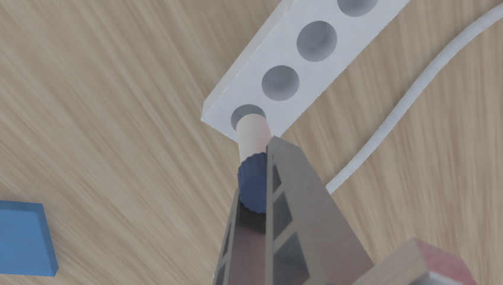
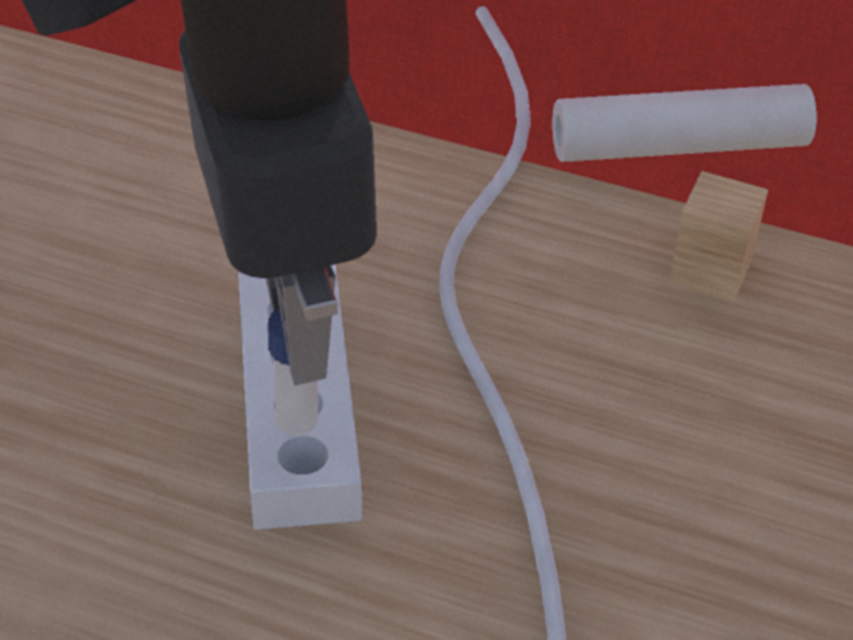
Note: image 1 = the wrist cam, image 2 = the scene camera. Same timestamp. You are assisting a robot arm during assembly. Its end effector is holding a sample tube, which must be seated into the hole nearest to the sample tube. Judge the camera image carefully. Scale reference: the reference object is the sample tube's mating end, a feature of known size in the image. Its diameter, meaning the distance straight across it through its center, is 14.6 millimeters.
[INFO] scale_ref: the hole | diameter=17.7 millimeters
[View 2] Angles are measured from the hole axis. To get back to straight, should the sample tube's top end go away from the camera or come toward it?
Toward
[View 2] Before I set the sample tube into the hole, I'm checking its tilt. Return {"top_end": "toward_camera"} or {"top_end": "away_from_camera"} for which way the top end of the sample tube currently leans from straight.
{"top_end": "away_from_camera"}
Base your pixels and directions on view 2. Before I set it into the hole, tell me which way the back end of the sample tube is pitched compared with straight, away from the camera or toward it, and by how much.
Away from the camera by 3.4°
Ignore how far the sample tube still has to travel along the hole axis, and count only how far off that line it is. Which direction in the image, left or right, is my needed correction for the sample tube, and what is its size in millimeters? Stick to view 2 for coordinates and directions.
Right, 1.5 mm
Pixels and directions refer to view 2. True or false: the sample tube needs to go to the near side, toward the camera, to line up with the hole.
True
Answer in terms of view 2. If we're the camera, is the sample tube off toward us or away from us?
away from us
